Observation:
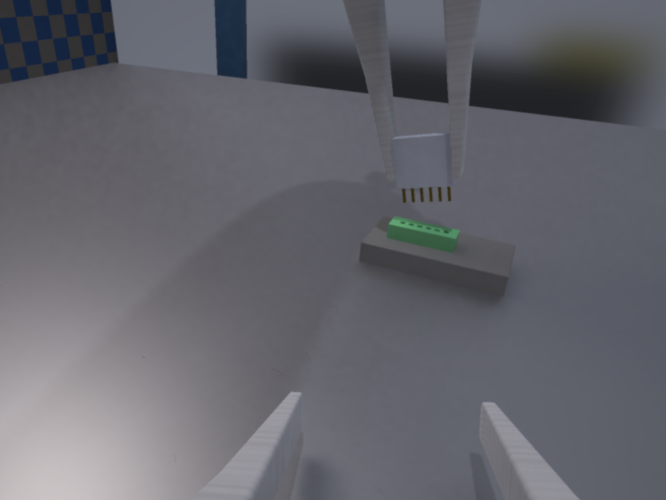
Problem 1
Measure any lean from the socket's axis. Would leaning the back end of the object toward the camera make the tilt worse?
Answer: No

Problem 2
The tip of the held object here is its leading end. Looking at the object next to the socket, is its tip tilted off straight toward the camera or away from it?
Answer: Its tip is tilted off toward the camera.

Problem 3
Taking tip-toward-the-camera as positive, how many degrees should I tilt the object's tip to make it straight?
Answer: -4.3 degrees

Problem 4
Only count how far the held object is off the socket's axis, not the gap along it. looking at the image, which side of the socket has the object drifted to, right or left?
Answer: left

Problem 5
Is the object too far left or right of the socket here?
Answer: left

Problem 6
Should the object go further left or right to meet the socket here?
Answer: right

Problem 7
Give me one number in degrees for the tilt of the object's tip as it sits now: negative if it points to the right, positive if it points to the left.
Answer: -13.3°

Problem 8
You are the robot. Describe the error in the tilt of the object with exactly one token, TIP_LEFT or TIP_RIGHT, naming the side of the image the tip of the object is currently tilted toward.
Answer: TIP_RIGHT

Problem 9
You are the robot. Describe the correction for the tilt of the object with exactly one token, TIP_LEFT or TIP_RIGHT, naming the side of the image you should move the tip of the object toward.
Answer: TIP_LEFT
